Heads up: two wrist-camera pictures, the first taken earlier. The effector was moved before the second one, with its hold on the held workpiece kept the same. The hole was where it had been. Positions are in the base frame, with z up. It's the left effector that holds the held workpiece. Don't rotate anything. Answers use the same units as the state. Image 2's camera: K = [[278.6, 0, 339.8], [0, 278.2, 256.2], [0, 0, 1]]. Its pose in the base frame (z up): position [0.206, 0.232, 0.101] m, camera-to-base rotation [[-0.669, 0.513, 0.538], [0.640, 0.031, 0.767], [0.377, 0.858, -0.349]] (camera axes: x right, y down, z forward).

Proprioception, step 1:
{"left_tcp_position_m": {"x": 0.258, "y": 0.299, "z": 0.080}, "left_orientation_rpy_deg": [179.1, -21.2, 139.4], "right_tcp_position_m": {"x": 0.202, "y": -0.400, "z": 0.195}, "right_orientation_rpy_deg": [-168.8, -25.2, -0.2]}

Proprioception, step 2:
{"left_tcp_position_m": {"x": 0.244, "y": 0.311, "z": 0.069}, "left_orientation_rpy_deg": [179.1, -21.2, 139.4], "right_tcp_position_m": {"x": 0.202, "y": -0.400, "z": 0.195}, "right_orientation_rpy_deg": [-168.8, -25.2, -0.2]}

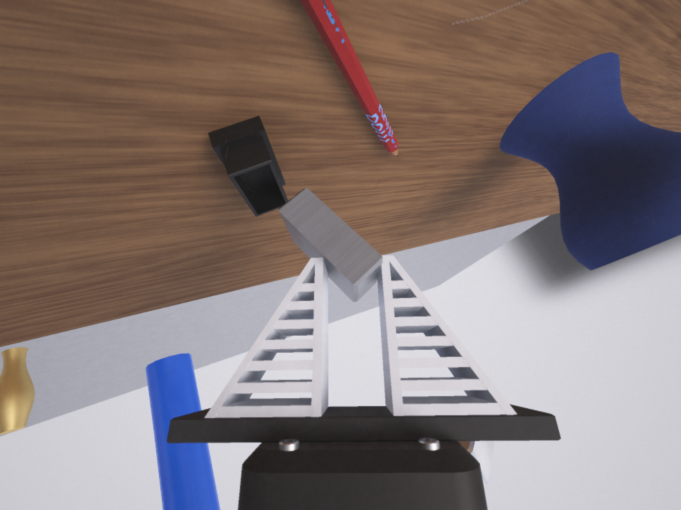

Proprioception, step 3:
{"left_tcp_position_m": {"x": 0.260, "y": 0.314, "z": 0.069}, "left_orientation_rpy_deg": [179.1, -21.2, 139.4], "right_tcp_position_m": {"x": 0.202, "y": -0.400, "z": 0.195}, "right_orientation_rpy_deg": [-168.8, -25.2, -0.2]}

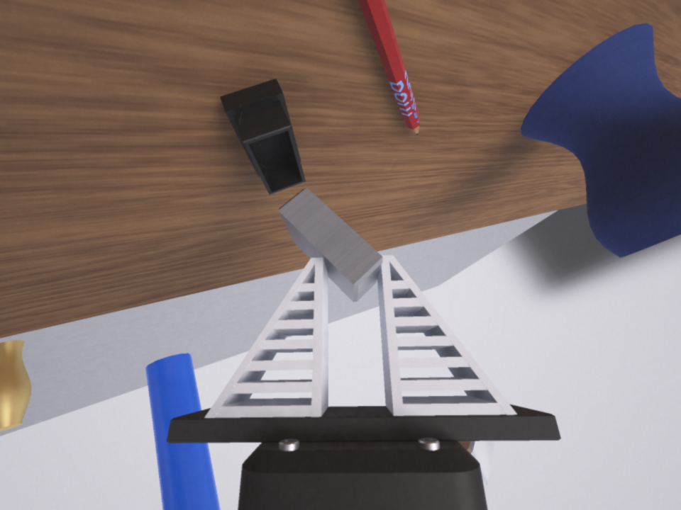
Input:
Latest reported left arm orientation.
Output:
[179.1, -21.2, 139.4]
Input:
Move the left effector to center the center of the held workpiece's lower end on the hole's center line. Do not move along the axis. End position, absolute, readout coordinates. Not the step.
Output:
{"x": 0.254, "y": 0.308, "z": 0.069}
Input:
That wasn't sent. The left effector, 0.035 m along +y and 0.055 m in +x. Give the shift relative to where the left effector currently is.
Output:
{"x": 0.055, "y": 0.035, "z": 0.000}
